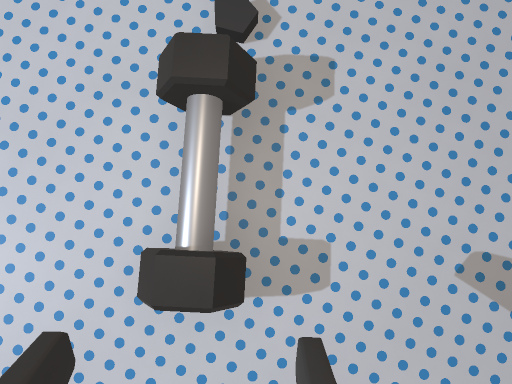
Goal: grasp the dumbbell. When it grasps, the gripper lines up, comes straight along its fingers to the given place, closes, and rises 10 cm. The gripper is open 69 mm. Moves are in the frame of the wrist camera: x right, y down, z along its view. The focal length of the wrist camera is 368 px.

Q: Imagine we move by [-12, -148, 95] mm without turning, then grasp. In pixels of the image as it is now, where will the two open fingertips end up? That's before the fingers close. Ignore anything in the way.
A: [134, 14] and [256, 18]

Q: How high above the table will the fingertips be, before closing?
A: 76 mm

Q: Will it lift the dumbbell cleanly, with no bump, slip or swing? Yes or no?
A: No

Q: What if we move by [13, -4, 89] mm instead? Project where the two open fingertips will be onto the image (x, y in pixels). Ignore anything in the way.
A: [176, 271] and [302, 274]

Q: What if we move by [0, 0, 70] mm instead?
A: [142, 287] and [281, 290]

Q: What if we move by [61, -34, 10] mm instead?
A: [269, 232] and [473, 238]

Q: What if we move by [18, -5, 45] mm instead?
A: [166, 290] and [326, 294]

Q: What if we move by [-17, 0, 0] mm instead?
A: [18, 346] and [242, 351]

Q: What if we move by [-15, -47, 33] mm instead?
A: [76, 193] and [250, 198]
